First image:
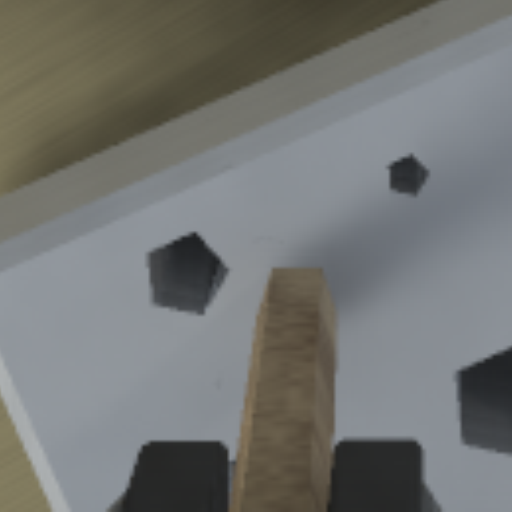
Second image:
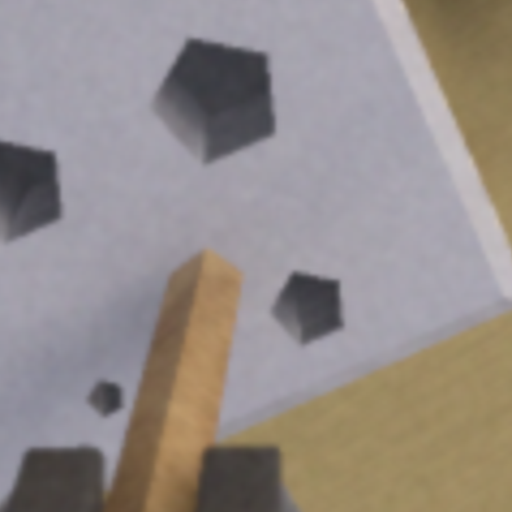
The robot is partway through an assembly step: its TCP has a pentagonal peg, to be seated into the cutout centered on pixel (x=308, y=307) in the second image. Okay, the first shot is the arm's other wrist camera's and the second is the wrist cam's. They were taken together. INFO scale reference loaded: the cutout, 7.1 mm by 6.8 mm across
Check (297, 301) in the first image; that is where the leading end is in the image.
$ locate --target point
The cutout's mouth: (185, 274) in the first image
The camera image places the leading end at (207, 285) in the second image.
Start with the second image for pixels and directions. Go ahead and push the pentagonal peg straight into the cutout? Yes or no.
No. Turn the pentagonal peg 24 deg counterclockwise, as seen from its back end. Shift the pentagonal peg 9.5 mm right and 1.8 mm farther from the camera. Then guide it straight in.
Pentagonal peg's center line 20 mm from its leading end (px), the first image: (290, 381)
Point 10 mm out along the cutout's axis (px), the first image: (172, 313)
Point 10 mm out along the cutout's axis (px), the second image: (309, 343)
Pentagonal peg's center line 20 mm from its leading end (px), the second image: (190, 361)
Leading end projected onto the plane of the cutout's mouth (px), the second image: (207, 284)
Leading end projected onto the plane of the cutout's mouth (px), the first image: (297, 300)
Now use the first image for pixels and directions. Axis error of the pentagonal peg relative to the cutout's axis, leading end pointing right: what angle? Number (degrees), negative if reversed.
-1
